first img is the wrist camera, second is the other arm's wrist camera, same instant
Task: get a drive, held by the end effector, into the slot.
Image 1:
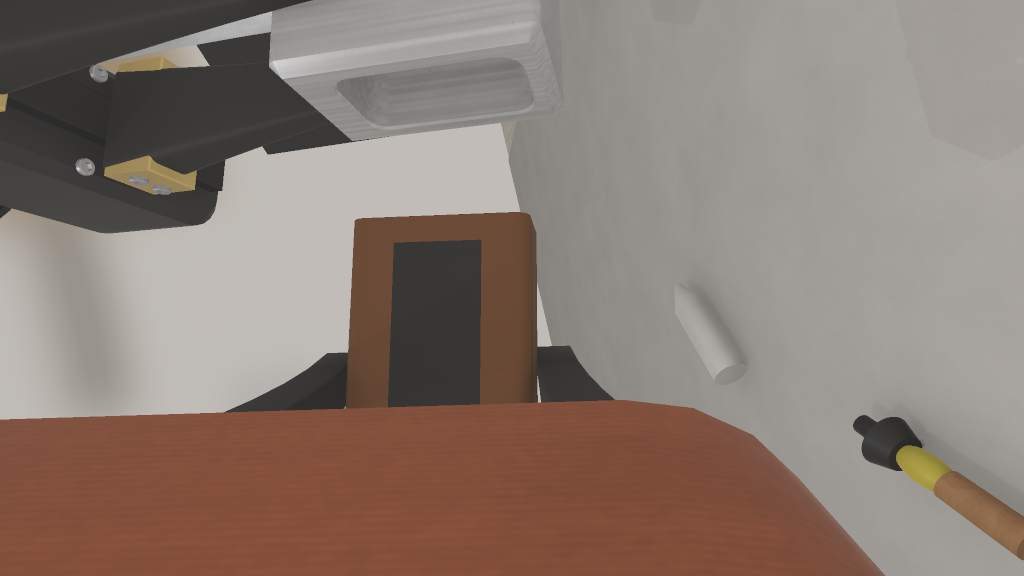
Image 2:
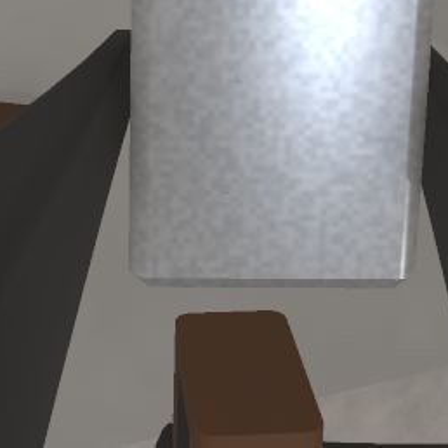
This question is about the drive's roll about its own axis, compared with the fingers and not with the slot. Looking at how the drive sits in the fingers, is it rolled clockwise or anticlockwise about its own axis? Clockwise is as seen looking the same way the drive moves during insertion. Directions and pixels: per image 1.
Anticlockwise
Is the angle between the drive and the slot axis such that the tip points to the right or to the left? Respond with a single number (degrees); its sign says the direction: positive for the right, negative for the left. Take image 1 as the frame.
+1
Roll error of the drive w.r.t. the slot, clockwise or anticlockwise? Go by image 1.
Clockwise
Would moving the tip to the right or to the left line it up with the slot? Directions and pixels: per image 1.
Left
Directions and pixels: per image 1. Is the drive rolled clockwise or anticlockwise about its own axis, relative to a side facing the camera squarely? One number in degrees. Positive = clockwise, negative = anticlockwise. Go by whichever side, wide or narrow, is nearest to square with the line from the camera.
-14
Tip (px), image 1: (448, 228)
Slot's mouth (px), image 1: (438, 97)
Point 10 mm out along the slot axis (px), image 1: (438, 142)
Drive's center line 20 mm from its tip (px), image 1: (446, 327)
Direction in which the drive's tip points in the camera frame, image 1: [0.00, -0.98, 0.18]
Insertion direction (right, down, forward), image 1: [-0.02, -0.98, 0.19]
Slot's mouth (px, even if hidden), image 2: (256, 193)
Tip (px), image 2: (244, 367)
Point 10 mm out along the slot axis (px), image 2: (254, 259)
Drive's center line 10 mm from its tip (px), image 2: (242, 429)
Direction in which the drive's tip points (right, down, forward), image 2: [0.03, -0.97, -0.24]
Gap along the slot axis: 28.1 mm
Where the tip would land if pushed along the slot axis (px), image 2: (250, 187)
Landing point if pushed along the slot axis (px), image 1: (448, 98)
